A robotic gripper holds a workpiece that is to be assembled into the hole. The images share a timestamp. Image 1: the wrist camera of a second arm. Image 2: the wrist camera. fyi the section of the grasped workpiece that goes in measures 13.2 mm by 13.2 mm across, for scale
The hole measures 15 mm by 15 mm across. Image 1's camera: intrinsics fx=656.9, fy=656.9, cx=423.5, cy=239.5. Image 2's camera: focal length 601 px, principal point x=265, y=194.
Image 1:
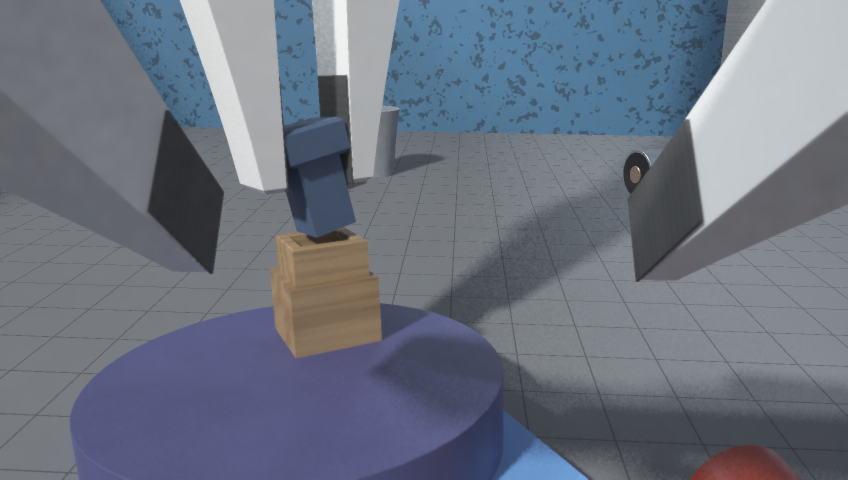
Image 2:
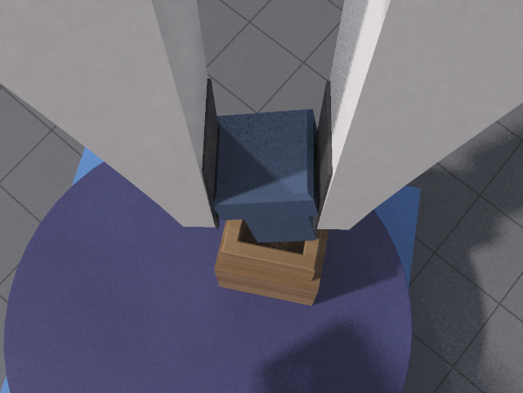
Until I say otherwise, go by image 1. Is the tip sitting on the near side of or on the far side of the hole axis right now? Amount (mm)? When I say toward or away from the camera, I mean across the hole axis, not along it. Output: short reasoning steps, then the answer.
Image 1: tip at x=326, y=226, hole at x=320, y=237
Image 2: tip at x=286, y=213, hole at x=277, y=216
Let g be the gap along the axis, d the offset away from image 1's camera, and s the offset to the right in image 1
s ≈ 2.0 mm
In image 1 it looks 2.9 mm out along the axis: 0.97 g + 0.23 d = 2.9
In image 2 it looks 0.8 mm out along the axis: 0.32 g + 0.87 d - 0.37 s = 0.8
Solving: g = 2.8 mm, d = 0.7 mm
Final answer: far side, 0.7 mm
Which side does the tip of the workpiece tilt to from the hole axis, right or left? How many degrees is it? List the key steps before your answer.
Tip at x=326, y=226
30 mm back along its center line: x=299, y=126
If it were straight, that would be at x=319, y=123
The difference has a component of 19.8 px left
At about 3.6 px/mm, that's 19.8 / 3.6 = 5.5 mm
Its back end leans asin(5.5 / 30) = 11° that way, so its tip points right
Final answer: right, 11°
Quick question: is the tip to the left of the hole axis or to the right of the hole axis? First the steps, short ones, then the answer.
Tip at x=326, y=226, hole at x=320, y=237
Gap along the axis ≈ 2.8 mm
Pushed straight in, it lands at x=326, y=236
Its miss has a component of 6.9 px right
Scale that way ≈ 3.44 px/mm
Offset = 6.9 / 3.44 = 2.0 mm
Final answer: right
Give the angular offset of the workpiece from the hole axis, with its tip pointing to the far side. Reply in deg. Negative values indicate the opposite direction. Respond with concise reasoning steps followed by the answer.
If it were straight, the workpiece would be seen about 78° from end-on
It's seen about 75° from end-on
Its back end leans 78 - 75 = 3° to the near side, so its tip points to the far side
Final answer: 3
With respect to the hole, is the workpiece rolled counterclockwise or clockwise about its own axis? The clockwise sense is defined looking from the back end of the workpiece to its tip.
counterclockwise
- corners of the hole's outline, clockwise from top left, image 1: x=288, y=235, x=336, y=229, x=352, y=239, x=301, y=246
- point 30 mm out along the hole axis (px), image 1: x=312, y=134
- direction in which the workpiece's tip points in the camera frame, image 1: [0.20, 0.93, 0.31]
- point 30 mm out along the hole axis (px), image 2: x=281, y=165
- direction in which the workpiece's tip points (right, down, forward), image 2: [0.18, 0.39, 0.90]
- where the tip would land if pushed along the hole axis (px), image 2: x=286, y=217
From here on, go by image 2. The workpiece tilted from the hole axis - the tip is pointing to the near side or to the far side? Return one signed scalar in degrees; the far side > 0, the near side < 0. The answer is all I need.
-1
